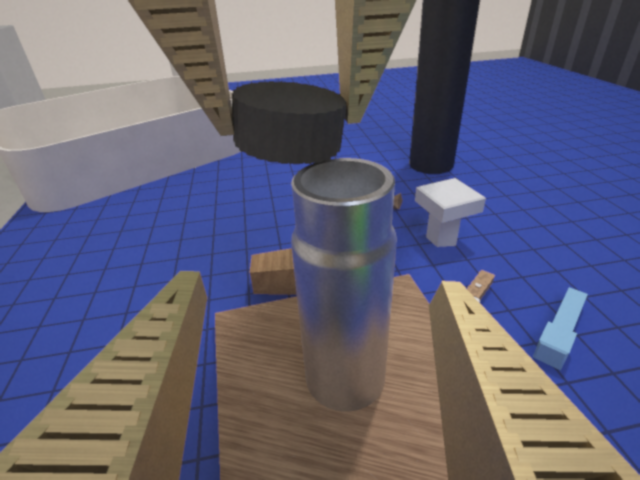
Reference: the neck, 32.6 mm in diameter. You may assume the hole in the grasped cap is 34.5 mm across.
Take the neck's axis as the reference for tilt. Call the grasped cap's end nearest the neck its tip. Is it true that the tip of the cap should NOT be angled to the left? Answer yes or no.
yes

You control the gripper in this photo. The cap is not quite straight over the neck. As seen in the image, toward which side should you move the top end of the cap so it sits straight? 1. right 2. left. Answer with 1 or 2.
2

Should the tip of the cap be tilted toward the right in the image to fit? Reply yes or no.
yes

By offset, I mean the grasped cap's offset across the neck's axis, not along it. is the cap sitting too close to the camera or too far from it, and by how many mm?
too far from the camera, 23 mm

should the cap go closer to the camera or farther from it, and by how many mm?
closer to the camera, 23 mm

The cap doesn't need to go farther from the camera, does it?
No, it doesn't.

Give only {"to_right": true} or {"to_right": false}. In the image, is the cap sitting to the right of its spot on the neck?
{"to_right": false}
